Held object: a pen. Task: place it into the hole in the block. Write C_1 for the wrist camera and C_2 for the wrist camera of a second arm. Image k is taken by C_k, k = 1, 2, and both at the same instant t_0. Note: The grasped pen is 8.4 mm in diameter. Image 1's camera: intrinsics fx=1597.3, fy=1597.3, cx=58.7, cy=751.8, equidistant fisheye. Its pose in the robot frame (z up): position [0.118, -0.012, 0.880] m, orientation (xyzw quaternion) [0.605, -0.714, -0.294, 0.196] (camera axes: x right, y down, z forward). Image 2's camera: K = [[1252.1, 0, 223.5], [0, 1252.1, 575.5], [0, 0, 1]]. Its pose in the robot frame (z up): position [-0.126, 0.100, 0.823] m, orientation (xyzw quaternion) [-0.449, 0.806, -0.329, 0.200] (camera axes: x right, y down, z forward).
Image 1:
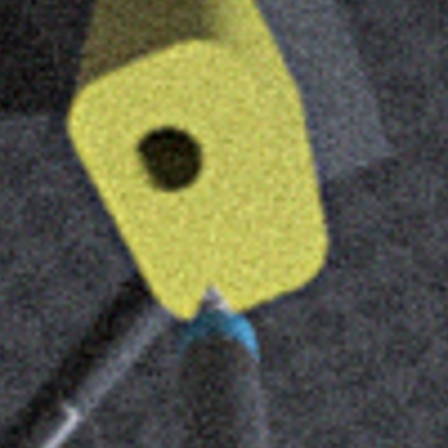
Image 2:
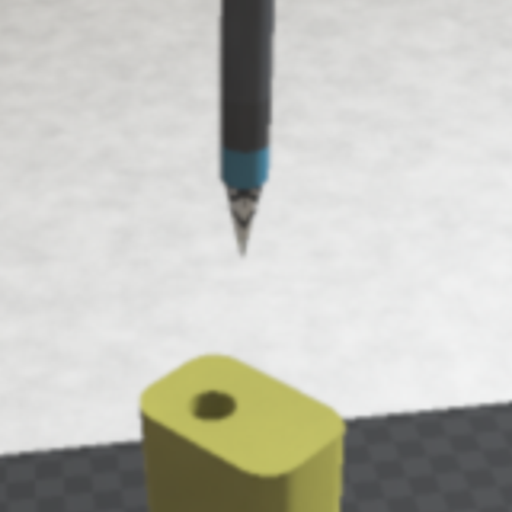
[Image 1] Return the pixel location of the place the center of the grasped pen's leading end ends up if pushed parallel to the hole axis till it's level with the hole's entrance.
(208, 186)
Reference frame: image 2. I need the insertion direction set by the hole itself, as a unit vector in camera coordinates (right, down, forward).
[0.03, 0.71, 0.70]
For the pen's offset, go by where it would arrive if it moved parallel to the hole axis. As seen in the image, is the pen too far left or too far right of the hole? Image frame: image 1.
Too far right
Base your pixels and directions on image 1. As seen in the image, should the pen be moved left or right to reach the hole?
Left
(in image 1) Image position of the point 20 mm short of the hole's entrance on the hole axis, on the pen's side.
(165, 213)
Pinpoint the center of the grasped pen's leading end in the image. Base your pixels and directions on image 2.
(242, 256)
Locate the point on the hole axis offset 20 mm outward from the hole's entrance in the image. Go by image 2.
(208, 318)
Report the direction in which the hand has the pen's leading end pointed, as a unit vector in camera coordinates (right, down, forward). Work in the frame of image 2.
[-0.01, 0.72, 0.70]
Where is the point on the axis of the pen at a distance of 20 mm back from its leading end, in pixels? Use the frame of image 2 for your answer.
(244, 147)
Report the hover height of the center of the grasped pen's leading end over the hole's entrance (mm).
33.6
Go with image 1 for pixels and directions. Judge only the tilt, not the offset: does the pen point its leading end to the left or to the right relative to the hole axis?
Left
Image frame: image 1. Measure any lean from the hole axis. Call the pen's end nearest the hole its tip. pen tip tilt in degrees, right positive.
-2.1
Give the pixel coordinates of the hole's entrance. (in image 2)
(211, 405)
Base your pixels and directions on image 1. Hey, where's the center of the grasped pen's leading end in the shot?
(210, 287)
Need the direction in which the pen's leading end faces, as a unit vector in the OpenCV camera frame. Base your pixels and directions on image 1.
[0.04, -0.66, 0.75]
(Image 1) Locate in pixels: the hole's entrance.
(168, 159)
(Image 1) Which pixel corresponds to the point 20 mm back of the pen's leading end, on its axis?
(218, 365)
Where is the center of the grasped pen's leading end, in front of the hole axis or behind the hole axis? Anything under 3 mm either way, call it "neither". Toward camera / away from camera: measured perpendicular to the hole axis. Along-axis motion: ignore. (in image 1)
Behind
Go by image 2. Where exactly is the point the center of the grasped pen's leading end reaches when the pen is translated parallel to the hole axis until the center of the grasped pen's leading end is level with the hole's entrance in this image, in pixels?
(245, 410)
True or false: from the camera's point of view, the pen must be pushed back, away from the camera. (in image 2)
True
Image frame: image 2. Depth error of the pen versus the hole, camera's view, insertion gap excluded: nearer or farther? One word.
nearer
